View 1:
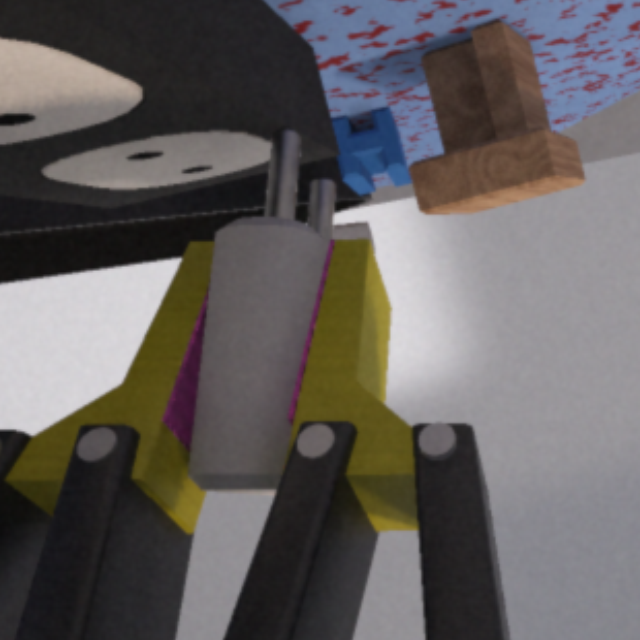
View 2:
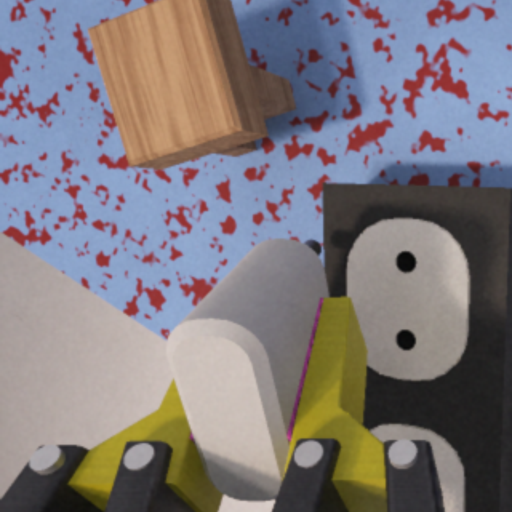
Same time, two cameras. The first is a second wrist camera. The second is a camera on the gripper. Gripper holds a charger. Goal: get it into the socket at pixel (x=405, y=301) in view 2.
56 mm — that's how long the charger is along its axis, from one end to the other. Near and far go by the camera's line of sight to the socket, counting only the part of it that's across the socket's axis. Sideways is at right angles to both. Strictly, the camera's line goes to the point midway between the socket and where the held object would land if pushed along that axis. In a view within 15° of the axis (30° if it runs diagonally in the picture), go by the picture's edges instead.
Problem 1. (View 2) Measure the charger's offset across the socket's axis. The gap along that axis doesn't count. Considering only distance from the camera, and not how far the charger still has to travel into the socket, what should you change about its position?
Move it closer to the camera
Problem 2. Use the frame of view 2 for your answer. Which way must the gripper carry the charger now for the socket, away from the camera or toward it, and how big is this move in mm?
Toward the camera, 18.9 mm.
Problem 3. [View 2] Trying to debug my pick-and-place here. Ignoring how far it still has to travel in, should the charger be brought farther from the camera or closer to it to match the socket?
Closer
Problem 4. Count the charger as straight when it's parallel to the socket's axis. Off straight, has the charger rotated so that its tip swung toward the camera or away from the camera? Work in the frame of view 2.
Away from the camera
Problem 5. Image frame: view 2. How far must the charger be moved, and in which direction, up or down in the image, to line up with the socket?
9.0 mm down
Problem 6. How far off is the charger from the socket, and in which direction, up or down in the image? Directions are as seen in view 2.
9.0 mm up
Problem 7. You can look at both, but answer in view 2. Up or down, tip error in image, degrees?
Up 21°
